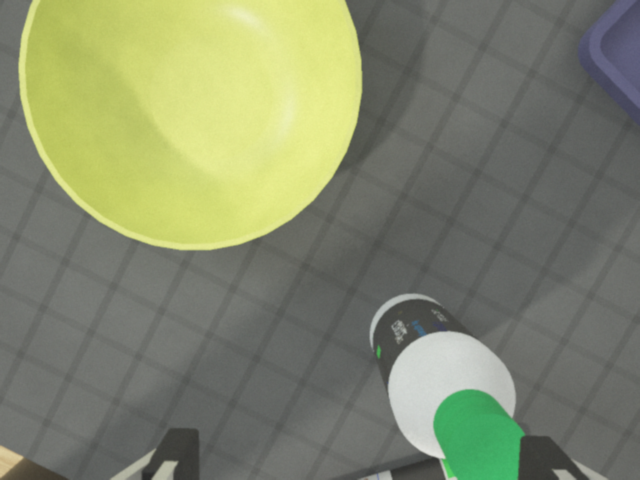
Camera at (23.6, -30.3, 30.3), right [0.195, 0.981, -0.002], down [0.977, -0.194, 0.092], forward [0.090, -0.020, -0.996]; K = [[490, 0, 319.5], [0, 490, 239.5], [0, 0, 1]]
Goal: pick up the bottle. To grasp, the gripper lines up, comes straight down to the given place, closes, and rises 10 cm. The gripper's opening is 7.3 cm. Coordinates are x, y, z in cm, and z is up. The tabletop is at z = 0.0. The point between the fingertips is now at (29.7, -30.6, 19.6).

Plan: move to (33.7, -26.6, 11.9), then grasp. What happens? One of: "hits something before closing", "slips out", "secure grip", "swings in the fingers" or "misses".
secure grip

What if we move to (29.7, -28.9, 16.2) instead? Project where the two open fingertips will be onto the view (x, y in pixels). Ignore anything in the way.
(285, 384) and (529, 389)

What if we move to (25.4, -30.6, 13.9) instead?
(213, 247) and (429, 252)

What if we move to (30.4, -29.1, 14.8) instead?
(285, 390) and (508, 395)

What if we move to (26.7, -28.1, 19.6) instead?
(279, 312) and (606, 319)

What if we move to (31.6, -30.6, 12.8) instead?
(256, 406) and (452, 410)

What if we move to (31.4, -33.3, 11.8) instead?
(192, 405) and (378, 409)
